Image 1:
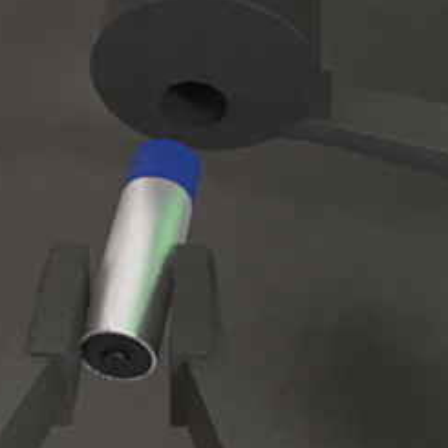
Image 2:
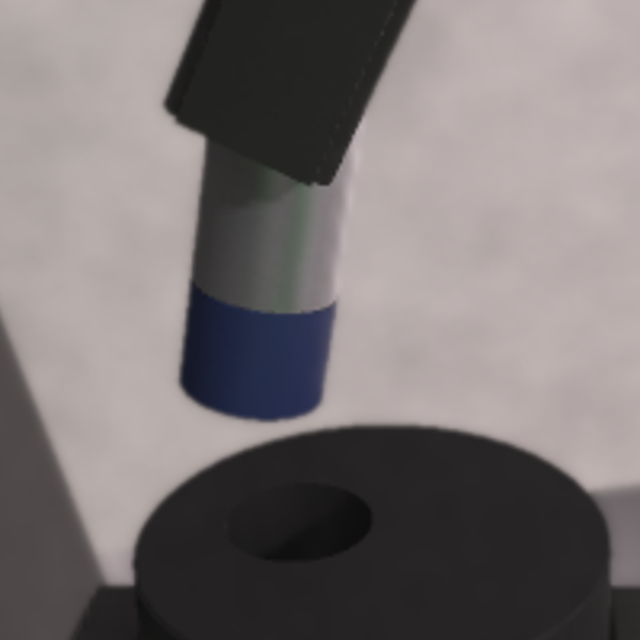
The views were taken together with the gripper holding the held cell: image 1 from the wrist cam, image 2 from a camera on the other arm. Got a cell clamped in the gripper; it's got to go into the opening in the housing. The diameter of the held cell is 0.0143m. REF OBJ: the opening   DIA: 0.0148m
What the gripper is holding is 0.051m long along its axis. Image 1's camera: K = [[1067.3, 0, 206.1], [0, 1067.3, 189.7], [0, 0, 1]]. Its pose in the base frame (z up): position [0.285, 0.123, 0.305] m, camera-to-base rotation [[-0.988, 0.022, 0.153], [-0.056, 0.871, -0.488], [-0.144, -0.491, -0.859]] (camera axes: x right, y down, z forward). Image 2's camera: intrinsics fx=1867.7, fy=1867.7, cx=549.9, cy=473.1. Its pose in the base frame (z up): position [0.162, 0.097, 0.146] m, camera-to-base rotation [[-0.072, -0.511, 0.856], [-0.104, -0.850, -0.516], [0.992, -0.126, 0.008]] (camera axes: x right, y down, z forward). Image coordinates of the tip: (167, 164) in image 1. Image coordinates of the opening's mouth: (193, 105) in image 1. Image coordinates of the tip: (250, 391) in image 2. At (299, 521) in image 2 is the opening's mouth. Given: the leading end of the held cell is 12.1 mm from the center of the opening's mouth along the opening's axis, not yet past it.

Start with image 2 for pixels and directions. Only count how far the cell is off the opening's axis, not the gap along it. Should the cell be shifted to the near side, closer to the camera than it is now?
Yes
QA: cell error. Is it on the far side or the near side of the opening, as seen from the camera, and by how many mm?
Far side, 5.5 mm
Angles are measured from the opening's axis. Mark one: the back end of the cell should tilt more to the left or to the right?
left
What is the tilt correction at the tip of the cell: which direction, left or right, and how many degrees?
Right, 11°
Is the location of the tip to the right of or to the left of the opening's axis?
Left
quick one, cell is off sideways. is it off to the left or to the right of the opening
to the left
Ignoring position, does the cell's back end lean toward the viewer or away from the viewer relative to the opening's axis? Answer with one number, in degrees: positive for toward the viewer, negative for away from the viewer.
-2
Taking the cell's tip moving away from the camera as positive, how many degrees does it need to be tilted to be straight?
2°
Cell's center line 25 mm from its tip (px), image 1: (144, 251)
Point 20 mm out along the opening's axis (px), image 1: (185, 181)
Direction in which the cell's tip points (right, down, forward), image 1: [0.15, -0.69, 0.71]
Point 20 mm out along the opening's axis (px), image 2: (286, 342)
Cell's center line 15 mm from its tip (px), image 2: (269, 251)
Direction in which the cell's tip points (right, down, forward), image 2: [-0.19, 0.88, 0.44]
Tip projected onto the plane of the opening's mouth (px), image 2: (259, 495)
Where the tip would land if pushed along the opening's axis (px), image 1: (172, 118)
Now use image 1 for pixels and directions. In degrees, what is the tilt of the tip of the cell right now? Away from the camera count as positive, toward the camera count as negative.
+10°
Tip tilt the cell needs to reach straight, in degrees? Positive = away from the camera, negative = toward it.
-10°
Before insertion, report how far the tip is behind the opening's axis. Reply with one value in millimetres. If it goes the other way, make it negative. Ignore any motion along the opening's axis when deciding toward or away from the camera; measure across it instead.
5.3
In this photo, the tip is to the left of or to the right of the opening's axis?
Left
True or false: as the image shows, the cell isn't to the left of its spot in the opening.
False
